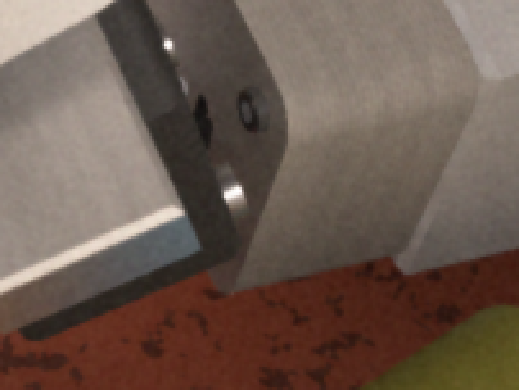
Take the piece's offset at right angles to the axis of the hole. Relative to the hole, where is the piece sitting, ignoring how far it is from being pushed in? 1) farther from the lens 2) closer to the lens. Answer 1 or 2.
2
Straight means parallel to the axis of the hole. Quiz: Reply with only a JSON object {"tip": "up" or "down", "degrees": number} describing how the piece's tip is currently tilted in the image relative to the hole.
{"tip": "up", "degrees": 4}
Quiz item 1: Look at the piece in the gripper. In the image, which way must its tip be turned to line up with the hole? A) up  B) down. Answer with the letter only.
B
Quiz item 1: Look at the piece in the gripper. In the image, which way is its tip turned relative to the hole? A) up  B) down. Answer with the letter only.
A
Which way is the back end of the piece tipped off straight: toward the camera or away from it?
The back end is tipped away from the camera.
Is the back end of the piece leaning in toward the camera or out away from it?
away
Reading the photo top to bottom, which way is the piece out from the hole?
Toward the bottom
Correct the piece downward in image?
No
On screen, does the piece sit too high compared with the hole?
No
